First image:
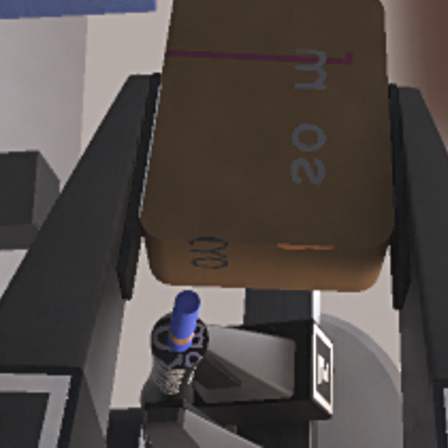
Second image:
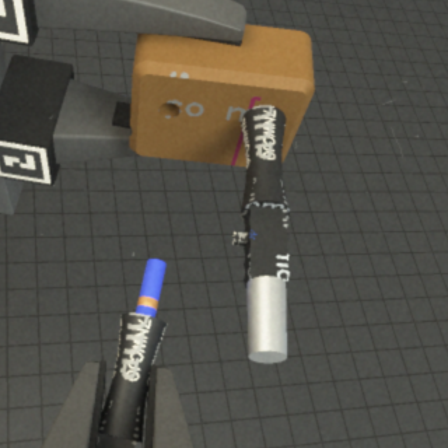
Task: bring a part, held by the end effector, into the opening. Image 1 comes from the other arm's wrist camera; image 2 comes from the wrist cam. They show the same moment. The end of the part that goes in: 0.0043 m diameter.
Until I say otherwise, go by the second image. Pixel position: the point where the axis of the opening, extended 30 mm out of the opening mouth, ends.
(159, 226)
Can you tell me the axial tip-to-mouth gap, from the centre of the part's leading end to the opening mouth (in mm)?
29.8
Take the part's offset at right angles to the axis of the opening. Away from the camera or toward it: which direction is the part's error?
Away from the camera.
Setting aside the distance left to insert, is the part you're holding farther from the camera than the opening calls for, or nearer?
Farther
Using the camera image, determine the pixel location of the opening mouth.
(169, 110)
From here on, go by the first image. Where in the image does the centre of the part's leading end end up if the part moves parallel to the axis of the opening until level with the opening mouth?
(177, 223)
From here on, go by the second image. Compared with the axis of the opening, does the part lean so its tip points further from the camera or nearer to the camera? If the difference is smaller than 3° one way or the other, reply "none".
nearer
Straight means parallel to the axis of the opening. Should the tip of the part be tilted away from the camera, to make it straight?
Yes
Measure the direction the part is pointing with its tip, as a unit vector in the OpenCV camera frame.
[0.20, -0.92, 0.34]
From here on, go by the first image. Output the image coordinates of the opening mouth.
(292, 231)
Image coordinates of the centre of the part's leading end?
(187, 301)
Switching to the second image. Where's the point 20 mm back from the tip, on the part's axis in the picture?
(137, 349)
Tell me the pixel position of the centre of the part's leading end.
(156, 262)
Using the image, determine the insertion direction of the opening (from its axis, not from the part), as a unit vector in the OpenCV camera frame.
[0.06, -0.89, 0.46]
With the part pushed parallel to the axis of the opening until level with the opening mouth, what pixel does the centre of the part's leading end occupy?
(165, 155)
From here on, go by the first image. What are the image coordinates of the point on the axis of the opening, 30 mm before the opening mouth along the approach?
(284, 309)
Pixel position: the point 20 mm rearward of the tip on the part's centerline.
(175, 355)
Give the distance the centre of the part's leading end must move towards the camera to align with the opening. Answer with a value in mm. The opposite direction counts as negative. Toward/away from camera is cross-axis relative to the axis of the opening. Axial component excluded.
+1.9
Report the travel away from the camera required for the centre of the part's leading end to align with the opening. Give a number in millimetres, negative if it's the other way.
-1.9
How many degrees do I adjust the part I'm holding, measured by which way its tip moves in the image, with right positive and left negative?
-8°
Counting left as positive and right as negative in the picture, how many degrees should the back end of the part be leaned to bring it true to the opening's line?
-8°
